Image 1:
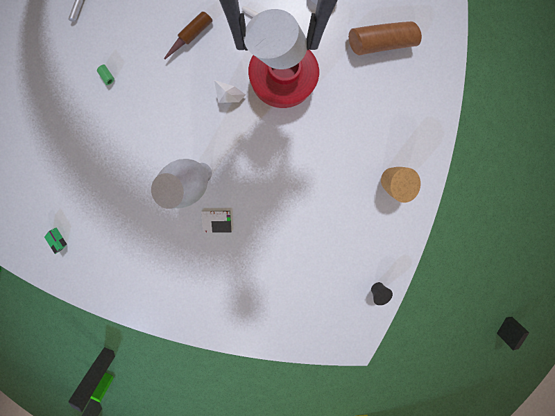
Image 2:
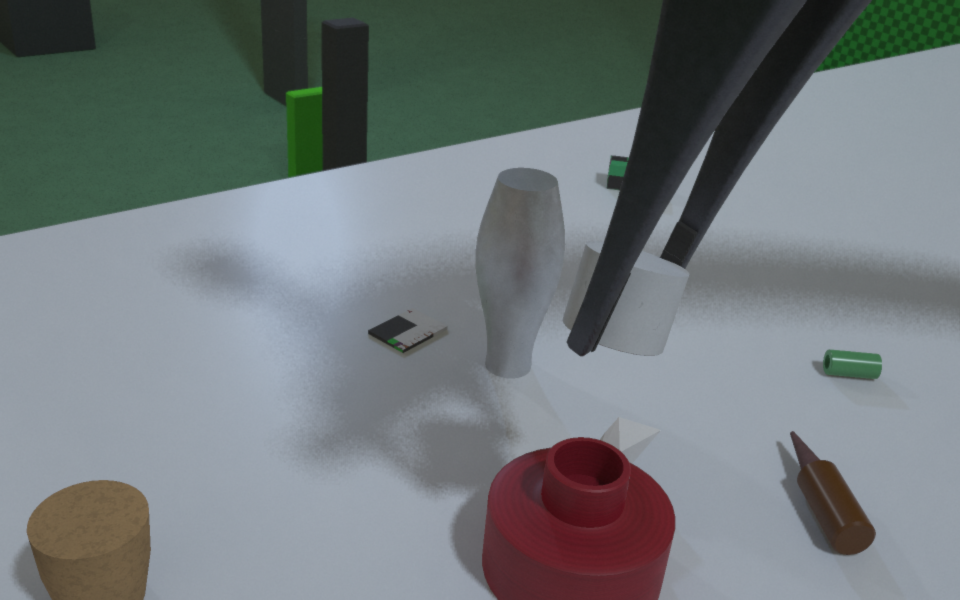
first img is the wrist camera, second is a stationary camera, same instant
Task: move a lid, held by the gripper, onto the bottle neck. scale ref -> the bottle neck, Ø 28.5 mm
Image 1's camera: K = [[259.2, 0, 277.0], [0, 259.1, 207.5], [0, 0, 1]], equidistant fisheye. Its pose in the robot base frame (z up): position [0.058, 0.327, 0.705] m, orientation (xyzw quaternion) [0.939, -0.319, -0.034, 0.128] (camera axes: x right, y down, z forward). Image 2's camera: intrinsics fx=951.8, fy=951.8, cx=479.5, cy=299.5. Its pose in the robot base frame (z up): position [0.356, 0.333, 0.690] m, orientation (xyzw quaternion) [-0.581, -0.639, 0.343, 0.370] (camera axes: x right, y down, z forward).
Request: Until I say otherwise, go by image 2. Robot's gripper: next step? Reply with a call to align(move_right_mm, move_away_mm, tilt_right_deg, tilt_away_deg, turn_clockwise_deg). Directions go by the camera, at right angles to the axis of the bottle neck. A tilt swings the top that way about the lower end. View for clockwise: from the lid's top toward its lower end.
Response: align(-0.8, -3.6, -8, -16, 0)
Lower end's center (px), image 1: (282, 46)
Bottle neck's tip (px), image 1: (284, 64)
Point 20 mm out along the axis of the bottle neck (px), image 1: (286, 57)
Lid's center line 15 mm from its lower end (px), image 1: (275, 39)
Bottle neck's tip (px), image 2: (588, 462)
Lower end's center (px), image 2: (612, 335)
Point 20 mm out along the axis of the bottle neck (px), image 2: (596, 414)
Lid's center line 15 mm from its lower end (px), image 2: (627, 290)
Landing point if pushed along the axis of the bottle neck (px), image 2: (592, 456)
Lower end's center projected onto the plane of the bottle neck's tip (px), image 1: (280, 65)

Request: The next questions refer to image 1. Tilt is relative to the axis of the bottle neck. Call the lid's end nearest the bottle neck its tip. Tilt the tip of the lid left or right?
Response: Left

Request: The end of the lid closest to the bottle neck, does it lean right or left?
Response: It leans right.
